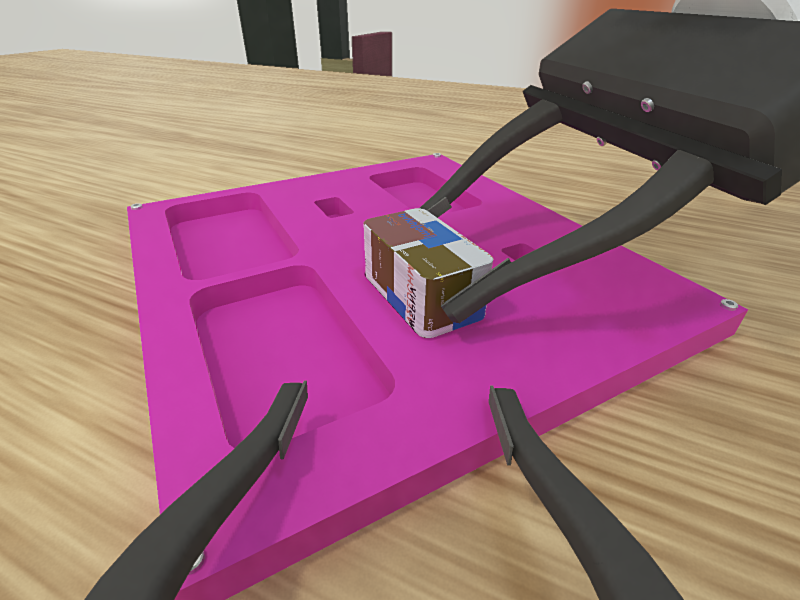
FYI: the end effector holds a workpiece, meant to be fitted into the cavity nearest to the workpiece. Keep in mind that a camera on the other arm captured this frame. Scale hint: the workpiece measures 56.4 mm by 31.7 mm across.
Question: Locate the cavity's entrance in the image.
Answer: x=421, y=291
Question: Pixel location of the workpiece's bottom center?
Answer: x=421, y=294
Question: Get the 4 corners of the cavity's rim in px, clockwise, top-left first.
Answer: x=360, y=271, x=420, y=254, x=491, y=315, x=422, y=340
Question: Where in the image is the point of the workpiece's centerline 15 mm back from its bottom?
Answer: x=422, y=265
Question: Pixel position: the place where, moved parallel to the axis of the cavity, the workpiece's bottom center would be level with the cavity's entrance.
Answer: x=421, y=295
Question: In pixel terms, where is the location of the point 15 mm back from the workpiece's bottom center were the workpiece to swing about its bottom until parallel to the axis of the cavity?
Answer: x=422, y=265
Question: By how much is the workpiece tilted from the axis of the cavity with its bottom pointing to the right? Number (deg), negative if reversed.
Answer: -0.1
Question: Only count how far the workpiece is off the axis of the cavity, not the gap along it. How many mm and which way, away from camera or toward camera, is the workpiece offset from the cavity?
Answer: 3.2 mm toward the camera.
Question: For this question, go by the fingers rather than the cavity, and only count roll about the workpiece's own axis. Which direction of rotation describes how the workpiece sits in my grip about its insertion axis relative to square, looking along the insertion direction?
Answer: Counterclockwise
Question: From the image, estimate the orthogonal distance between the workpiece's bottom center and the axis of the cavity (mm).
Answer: 3.3
